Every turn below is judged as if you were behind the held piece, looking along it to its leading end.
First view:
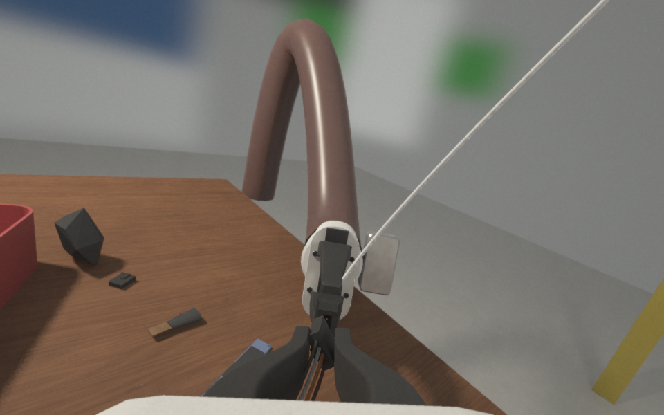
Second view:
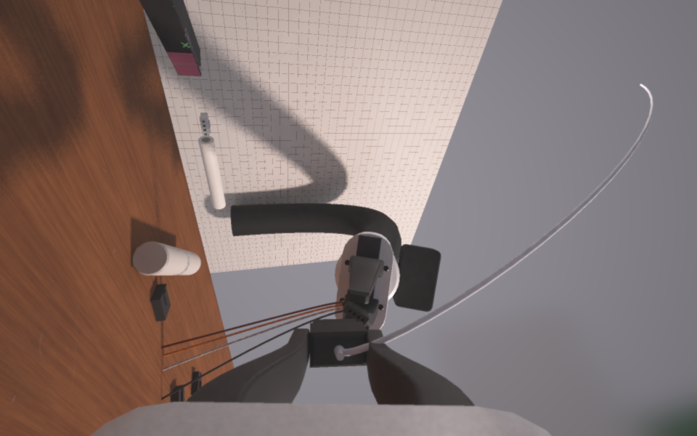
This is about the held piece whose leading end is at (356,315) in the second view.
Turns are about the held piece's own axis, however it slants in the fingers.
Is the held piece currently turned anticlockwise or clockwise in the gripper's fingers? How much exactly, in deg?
anticlockwise, 27°
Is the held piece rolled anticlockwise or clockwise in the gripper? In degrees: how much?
anticlockwise, 27°
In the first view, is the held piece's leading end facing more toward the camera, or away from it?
away
